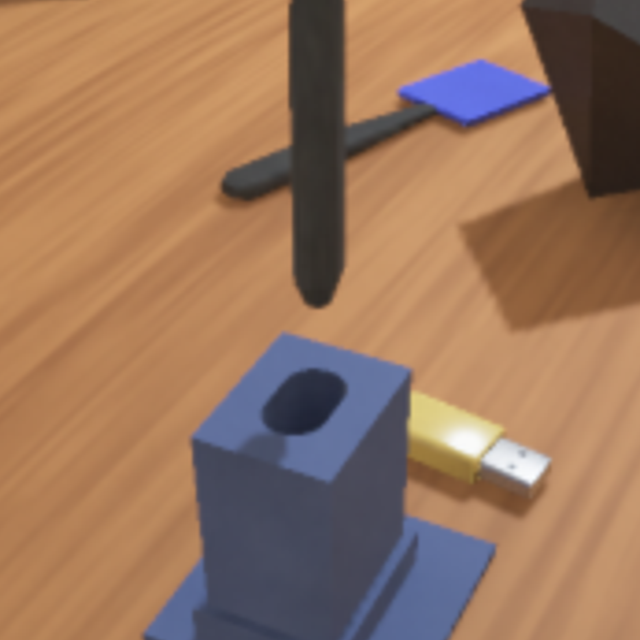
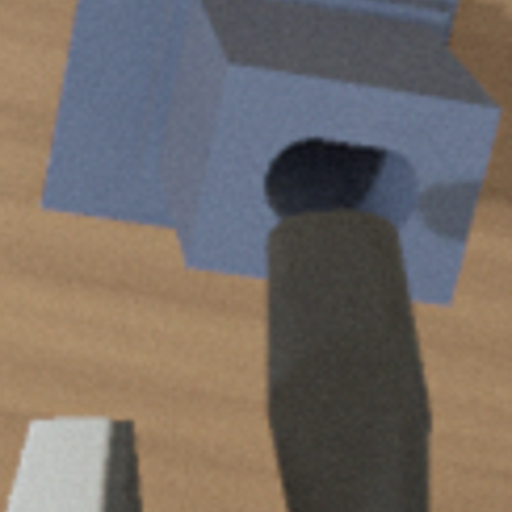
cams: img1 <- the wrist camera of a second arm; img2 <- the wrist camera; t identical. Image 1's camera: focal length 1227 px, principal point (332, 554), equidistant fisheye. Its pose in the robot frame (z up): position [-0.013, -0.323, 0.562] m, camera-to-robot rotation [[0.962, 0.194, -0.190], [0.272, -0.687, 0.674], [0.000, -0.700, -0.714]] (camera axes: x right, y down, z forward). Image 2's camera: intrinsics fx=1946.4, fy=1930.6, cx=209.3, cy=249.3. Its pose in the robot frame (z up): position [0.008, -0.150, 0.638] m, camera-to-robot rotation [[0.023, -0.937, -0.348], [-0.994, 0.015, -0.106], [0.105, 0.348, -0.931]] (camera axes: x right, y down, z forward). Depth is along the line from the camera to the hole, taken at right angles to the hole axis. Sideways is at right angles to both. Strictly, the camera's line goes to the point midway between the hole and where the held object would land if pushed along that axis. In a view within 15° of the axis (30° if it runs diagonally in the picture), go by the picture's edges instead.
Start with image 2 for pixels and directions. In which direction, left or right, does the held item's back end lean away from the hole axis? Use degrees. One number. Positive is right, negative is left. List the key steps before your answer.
Leading end at (331, 229)
30 mm back along its center line: (344, 365)
If it were straight, that would be at (391, 352)
The difference has a component of 47.5 px left
At about 12.18 px/mm, that's 47.5 / 12.18 = 3.9 mm
Its back end leans asin(3.9 / 30) = 7° that way, so its leading end points right
Answer: -7

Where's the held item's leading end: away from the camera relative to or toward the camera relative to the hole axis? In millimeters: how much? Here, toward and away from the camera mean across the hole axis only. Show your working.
Image 2: leading end at (331, 229), hole at (342, 188)
Image 1: leading end at (320, 296), hole at (304, 401)
Let g be the gap along the axis, d the offset away from image 2's camera, and s the offset to the right in image 2
s ≈ -2.8 mm
In image 2 it looks 3.0 mm out along the axis: 0.36 g + 0.93 d + 0.02 s = 3.0
In image 1 it looks 15.0 mm out along the axis: 0.78 g - 0.11 d - 0.61 s = 15.0
Solving: g = 16.6 mm, d = -3.1 mm
Answer: toward, 3.1 mm

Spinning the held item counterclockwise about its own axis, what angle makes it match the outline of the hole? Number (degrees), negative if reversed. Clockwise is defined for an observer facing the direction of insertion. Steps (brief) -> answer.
Across its leading end, its midline runs from (291, 230) to (371, 227)
Matched to the hole, that would run from (292, 221) to (370, 236)
So it's rolled about 14° counterclockwise
Answer: -14

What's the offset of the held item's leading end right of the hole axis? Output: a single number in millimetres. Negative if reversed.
-2.8
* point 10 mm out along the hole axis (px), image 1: (303, 347)
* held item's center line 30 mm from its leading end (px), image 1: (318, 96)
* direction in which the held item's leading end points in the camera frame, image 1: [0.01, 0.79, 0.62]
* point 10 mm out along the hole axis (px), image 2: (359, 220)
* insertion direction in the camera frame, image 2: [-0.10, -0.35, 0.93]
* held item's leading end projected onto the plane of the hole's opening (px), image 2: (305, 176)
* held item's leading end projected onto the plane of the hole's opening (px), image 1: (321, 387)
